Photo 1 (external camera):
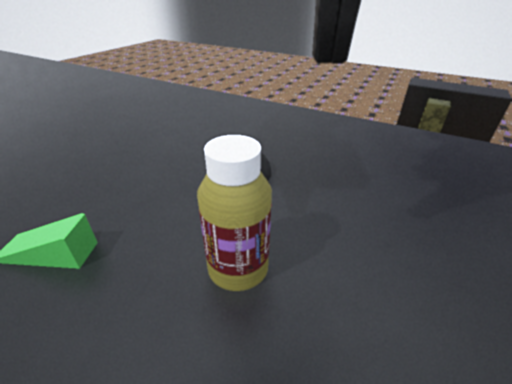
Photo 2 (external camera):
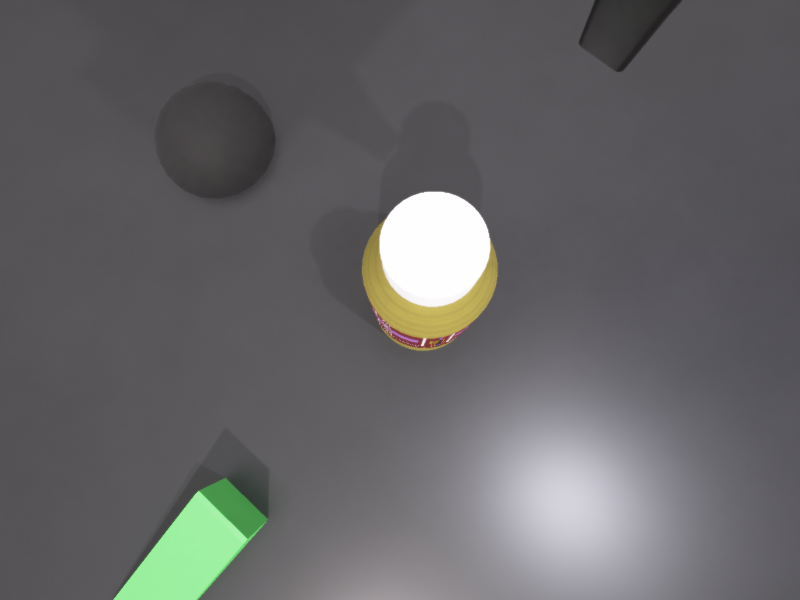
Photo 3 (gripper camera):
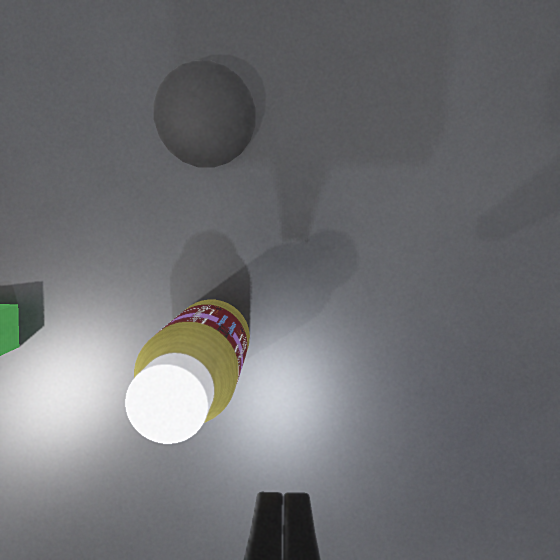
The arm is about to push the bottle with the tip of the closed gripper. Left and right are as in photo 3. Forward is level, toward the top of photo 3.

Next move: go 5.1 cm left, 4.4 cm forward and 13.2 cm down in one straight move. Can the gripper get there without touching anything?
No.
